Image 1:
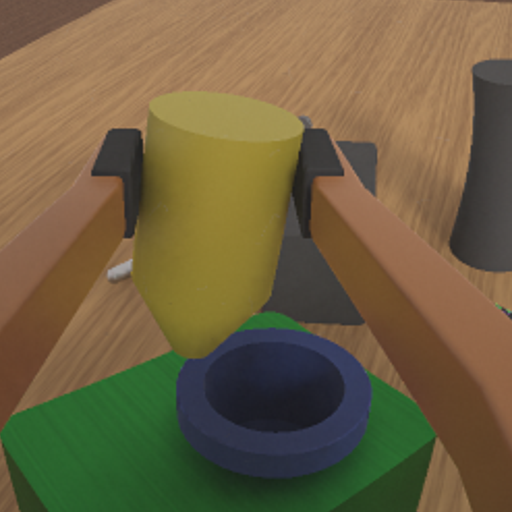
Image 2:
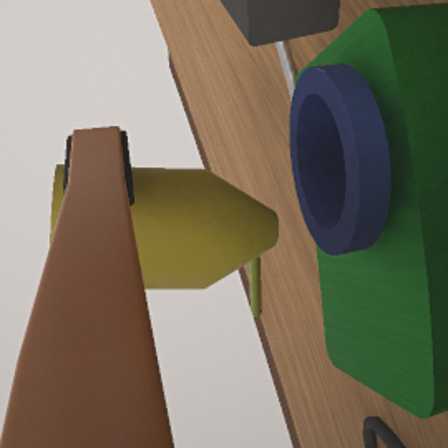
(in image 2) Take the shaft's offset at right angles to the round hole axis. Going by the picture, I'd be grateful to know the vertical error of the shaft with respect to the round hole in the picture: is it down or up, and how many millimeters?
Down, 14.2 mm
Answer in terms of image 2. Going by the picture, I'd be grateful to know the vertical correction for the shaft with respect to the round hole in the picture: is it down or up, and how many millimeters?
Up, 14.2 mm
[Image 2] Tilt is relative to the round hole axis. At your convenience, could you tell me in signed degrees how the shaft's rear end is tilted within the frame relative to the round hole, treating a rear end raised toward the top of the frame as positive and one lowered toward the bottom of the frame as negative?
+8°
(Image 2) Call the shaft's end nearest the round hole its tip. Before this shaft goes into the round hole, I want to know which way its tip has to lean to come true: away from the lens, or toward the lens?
Toward the lens
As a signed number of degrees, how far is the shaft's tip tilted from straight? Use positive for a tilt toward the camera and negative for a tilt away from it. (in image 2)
-3°
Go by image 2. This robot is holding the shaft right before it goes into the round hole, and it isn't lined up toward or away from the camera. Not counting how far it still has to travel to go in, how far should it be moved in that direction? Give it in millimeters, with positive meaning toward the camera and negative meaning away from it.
+11.9 mm
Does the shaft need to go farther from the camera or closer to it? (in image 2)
Closer to the camera, by 11.9 mm.
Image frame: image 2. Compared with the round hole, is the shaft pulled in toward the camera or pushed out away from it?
Pushed out
